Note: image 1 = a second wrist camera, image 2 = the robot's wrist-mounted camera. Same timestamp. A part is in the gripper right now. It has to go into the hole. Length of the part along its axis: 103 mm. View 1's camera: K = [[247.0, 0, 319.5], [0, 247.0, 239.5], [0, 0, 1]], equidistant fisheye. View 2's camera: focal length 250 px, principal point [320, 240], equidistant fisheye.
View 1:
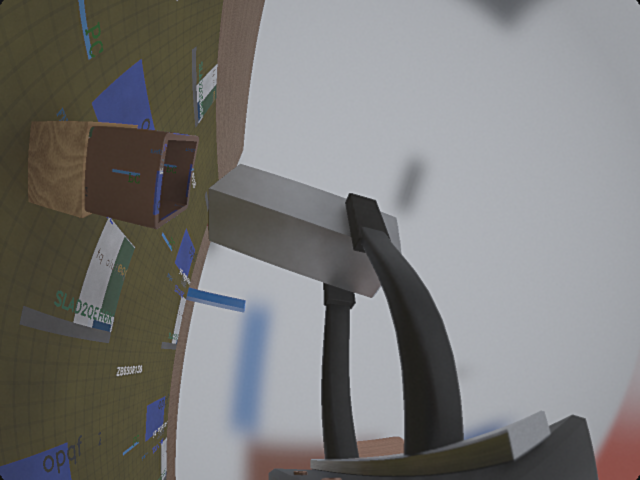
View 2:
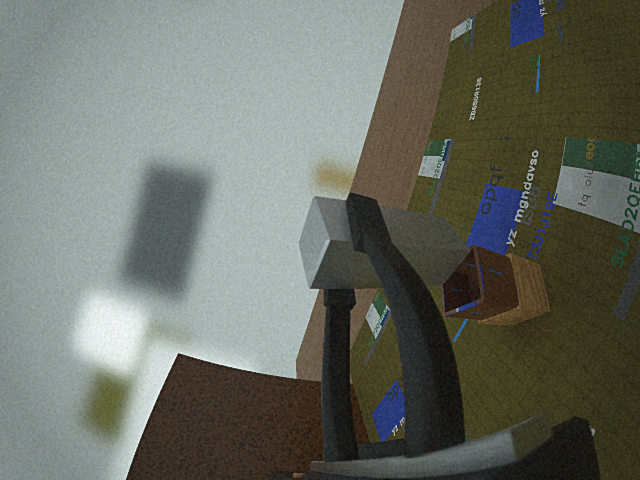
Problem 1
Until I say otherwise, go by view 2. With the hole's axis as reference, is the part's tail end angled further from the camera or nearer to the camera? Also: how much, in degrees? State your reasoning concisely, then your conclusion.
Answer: If it were straight, the part would be seen about 51° from end-on
It's seen about 41° from end-on
Its tail end leans 51 - 41 = 10° nearer to the camera, so its tip points further from the camera
Final answer: 10° nearer
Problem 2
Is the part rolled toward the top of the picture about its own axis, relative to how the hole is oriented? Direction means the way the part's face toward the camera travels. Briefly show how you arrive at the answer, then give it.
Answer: Across its tip, its midline runs from [433, 266] to [456, 234]
Matched to the hole, that would run from [430, 260] to [460, 241]
So it's rolled about 20° toward the top of the picture
Final answer: Yes
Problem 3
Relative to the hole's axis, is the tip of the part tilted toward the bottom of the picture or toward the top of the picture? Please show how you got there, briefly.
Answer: Tip at [444, 251]
50 mm back along its center line: [391, 247]
If it were straight, that would be at [387, 234]
The difference has a component of 11.6 px toward the bottom of the picture
At about 1.58 px/mm, that's 11.6 / 1.58 = 7.3 mm
Its tail end leans asin(7.3 / 50) = 8° that way, so its tip points toward the top of the picture
Final answer: Up
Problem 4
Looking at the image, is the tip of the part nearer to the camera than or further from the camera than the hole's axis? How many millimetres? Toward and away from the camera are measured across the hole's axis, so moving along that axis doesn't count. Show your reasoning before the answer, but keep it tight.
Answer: View 2: tip at [444, 251], hole at [459, 281]
View 1: tip at [222, 200], hole at [178, 177]
Let g be the gap along the axis, d the offset away from view 2's camera, and s the offset downward in view 2
s ≈ -19.7 mm
In view 2 it looks 15.7 mm out along the axis: 0.72 g + 0.69 d + 0.05 s = 15.7
In view 1 it looks 8.4 mm across the axis (down is positive): -0.93 d - 0.37 s = 8.4
Solving: g = 24.3 mm, d = -1.2 mm
Final answer: 1.2 mm nearer
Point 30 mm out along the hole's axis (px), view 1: [229, 187]
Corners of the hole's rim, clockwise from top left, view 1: [168, 139], [197, 141], [186, 204], [158, 223]
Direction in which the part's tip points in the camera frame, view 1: [-0.94, -0.33, -0.03]
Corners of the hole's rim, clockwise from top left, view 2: [441, 268], [472, 248], [481, 298], [445, 312]
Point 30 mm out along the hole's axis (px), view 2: [431, 275]
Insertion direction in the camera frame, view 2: [0.96, 0.23, 0.18]
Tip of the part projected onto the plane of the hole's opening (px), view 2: [466, 257]
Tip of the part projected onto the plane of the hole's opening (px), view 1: [186, 192]
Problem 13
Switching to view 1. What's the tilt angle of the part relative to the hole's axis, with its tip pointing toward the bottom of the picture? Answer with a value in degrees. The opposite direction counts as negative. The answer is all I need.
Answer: -6
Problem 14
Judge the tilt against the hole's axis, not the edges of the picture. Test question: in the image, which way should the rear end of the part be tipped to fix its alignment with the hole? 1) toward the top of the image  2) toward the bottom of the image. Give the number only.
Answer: 1
